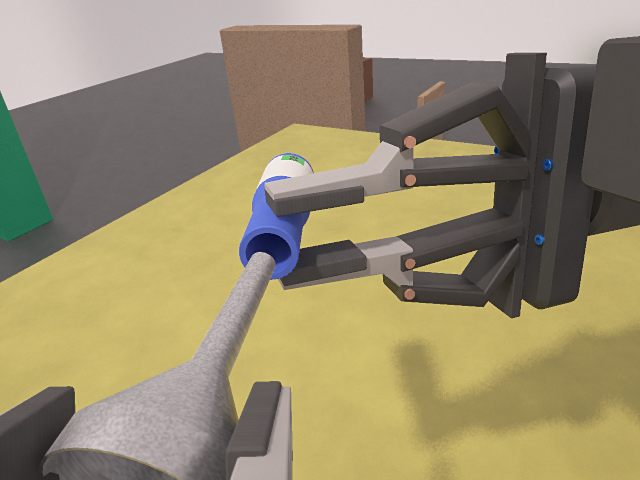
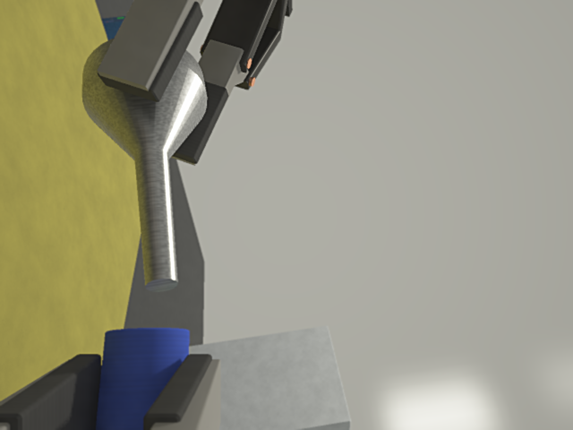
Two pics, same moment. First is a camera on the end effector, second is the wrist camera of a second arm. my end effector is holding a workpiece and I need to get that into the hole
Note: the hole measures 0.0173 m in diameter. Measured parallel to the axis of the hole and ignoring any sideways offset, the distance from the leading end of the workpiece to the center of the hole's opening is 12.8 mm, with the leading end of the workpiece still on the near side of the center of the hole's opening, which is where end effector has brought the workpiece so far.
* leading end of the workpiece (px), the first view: [263, 262]
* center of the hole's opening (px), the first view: [268, 254]
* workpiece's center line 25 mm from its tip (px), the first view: [238, 312]
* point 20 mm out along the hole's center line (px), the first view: [261, 280]
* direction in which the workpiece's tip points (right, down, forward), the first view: [0.22, -0.58, 0.79]
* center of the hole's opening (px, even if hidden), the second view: [148, 331]
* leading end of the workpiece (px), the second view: [161, 285]
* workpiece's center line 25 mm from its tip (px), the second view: [156, 213]
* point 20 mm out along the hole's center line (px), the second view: [152, 261]
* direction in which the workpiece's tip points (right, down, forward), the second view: [0.22, 0.83, -0.51]
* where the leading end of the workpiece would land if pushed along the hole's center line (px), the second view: [159, 330]
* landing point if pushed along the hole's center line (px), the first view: [267, 246]

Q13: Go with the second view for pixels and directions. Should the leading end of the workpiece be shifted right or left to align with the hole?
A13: left

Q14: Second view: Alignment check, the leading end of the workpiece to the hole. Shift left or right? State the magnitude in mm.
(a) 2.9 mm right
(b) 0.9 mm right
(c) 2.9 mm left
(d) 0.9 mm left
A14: c

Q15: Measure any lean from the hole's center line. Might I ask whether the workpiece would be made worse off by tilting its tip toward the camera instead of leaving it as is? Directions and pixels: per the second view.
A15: Yes

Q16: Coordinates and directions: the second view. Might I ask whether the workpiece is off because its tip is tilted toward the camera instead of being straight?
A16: Yes

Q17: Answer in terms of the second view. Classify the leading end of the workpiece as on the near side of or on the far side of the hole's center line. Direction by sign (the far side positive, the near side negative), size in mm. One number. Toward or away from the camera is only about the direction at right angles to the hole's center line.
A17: -0.9

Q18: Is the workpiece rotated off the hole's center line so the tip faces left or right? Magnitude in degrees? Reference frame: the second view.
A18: right, 7°

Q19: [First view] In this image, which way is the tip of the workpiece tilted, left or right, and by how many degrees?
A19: Right, 8 degrees
